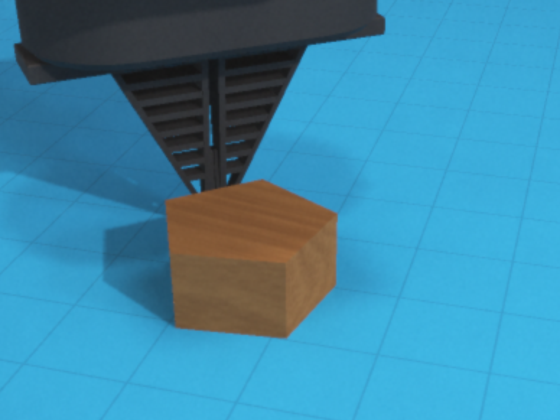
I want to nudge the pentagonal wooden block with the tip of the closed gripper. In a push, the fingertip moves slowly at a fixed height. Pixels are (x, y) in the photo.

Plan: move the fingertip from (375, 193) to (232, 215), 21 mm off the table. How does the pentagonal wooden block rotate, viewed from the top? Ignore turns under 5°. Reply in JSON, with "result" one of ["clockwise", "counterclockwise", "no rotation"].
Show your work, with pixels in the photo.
In the photo, it goes mostly left.
The center of mass is at (245, 257). Projected to the push's height, it's at (244, 232).
The push's line passes above the center of mass.
Pushing left, above the center of mass, turns it counterclockwise.
Answer: {"result": "counterclockwise"}
